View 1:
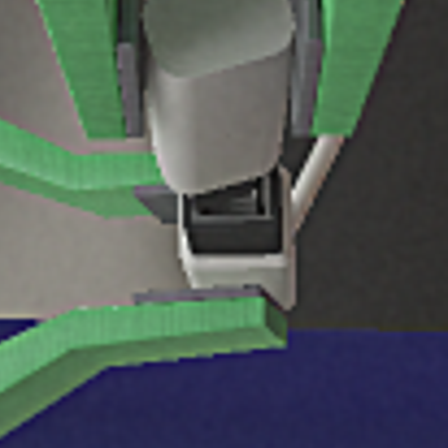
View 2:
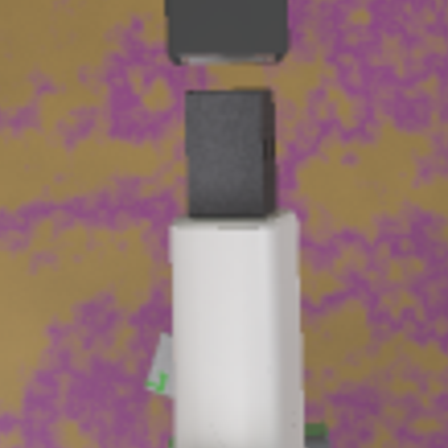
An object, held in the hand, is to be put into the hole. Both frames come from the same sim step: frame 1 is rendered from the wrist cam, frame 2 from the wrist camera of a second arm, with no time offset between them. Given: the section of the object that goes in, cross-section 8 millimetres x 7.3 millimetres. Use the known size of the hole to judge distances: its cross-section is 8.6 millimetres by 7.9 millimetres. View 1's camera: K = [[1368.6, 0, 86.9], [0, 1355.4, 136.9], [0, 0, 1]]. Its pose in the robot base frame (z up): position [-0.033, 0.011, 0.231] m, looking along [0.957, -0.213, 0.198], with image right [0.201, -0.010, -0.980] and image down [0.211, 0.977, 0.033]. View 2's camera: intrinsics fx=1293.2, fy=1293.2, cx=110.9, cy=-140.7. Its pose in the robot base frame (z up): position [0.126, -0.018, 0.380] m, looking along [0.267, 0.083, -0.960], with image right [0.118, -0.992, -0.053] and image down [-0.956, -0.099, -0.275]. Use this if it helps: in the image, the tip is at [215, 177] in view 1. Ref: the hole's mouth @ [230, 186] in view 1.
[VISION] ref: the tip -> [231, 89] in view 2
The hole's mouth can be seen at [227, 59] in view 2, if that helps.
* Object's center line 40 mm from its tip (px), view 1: [217, 58]
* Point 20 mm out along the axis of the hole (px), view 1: [220, 135]
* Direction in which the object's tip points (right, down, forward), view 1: [0.08, 0.33, 0.94]
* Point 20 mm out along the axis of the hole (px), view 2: [234, 265]
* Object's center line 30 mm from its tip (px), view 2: [240, 407]
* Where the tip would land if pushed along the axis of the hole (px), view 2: [230, 57]
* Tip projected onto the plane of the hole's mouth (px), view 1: [217, 185]
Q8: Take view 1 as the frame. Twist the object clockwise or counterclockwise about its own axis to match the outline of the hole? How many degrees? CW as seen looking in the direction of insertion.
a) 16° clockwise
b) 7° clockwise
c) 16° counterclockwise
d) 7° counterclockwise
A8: a
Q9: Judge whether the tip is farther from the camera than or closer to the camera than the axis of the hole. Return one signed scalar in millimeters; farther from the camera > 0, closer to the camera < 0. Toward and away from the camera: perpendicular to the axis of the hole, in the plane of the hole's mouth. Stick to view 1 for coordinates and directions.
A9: +0.6
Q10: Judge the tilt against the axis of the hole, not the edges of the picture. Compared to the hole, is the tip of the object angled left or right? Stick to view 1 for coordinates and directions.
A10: Left.
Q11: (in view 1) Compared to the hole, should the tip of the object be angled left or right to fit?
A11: Right.
